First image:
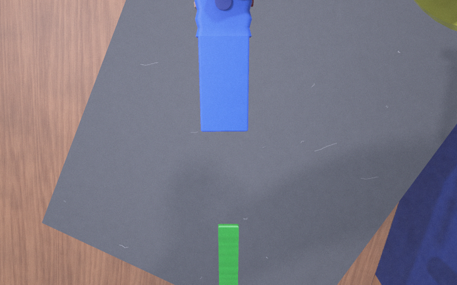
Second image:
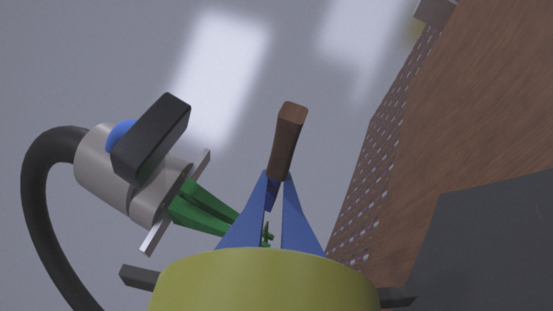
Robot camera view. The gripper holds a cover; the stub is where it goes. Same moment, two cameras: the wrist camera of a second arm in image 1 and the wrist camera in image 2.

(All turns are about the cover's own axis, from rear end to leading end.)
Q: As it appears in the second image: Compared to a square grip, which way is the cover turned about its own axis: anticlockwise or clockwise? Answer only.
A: clockwise
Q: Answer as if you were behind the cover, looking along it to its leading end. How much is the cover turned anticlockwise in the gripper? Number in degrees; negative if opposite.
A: -16.1
